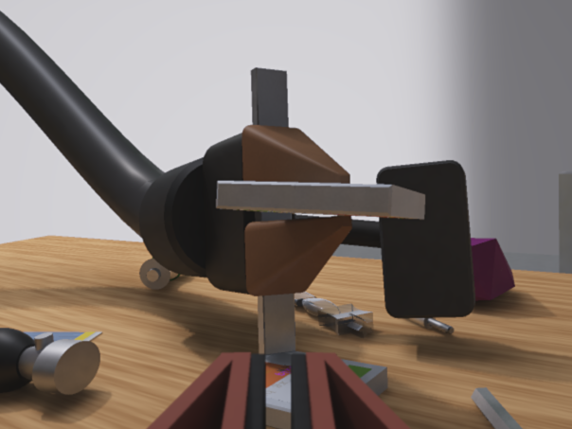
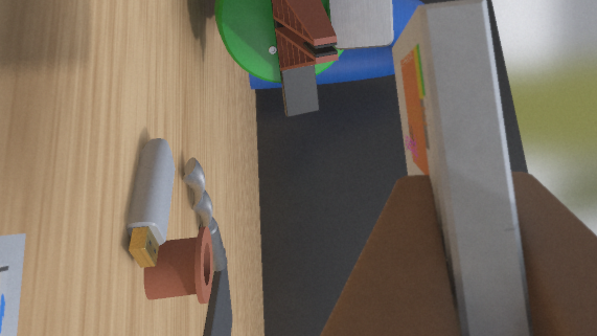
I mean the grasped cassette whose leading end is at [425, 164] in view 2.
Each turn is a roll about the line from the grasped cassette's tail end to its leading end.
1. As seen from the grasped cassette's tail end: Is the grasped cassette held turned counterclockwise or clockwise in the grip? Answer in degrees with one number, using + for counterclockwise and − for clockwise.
5
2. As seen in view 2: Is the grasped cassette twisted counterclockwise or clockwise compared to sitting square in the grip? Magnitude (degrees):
5° counterclockwise
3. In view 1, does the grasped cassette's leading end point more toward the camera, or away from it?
Toward
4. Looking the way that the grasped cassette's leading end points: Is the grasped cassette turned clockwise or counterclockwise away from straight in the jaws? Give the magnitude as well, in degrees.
5° counterclockwise
